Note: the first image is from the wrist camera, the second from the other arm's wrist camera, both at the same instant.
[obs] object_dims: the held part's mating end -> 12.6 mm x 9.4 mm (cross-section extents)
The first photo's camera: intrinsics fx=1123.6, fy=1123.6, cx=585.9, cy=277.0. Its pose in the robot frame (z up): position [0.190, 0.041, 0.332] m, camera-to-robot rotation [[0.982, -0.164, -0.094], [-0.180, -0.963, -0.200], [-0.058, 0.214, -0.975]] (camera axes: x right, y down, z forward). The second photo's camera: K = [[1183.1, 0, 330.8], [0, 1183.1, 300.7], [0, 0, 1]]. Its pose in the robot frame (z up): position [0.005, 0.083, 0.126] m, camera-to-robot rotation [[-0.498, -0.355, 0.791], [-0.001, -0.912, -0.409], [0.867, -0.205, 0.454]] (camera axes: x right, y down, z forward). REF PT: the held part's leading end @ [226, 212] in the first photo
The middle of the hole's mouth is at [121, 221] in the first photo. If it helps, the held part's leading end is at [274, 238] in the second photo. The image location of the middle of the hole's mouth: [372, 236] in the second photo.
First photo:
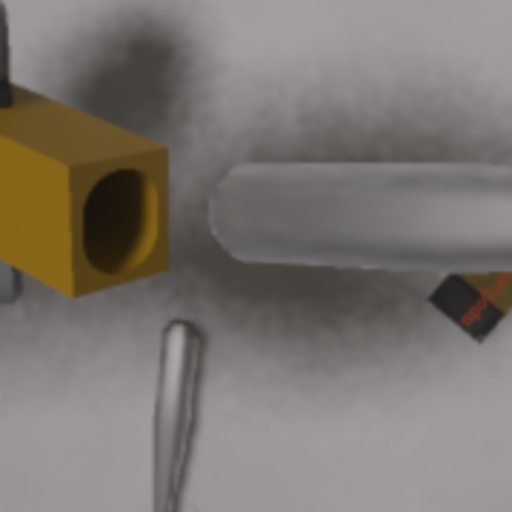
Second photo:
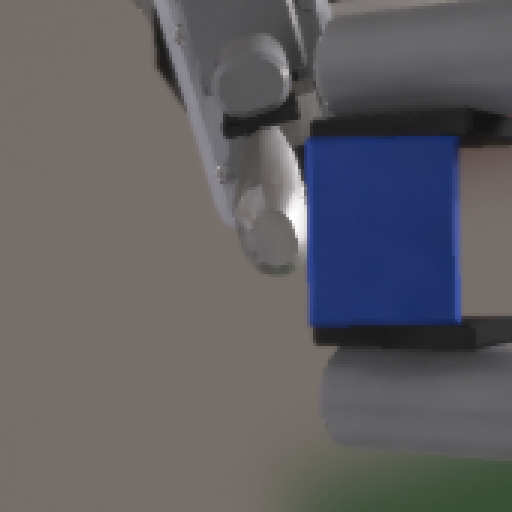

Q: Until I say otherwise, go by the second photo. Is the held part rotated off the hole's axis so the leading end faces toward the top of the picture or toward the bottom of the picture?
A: Down

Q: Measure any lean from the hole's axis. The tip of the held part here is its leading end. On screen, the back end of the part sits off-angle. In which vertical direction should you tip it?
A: Down

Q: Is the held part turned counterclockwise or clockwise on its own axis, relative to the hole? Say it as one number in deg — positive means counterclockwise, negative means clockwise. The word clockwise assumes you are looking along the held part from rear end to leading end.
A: -14

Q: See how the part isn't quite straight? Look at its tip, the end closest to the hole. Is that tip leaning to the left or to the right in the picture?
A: Right

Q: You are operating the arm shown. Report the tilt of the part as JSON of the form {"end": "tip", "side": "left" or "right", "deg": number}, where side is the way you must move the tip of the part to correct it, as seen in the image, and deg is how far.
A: {"end": "tip", "side": "left", "deg": 4}

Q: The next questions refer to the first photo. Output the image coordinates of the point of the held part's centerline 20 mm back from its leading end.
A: [343, 215]

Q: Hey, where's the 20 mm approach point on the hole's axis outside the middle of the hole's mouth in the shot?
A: [231, 274]

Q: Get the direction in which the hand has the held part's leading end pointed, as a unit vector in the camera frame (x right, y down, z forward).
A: [-0.87, -0.05, 0.49]

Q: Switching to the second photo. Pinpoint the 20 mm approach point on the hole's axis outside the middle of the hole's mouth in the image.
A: [368, 237]

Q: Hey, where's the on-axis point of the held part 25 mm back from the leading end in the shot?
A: [271, 194]

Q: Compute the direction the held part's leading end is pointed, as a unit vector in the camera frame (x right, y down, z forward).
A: [0.06, 0.31, -0.95]

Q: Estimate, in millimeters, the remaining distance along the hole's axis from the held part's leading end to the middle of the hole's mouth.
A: 4 mm

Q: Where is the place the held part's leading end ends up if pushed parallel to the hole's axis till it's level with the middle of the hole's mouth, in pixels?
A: [272, 237]

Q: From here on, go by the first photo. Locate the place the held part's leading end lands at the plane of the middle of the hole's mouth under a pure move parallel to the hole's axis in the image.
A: [203, 202]

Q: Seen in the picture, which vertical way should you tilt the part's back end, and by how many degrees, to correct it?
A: Down, 15°

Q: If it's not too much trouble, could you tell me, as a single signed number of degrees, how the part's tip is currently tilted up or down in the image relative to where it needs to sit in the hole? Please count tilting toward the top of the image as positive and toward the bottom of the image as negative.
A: -15°
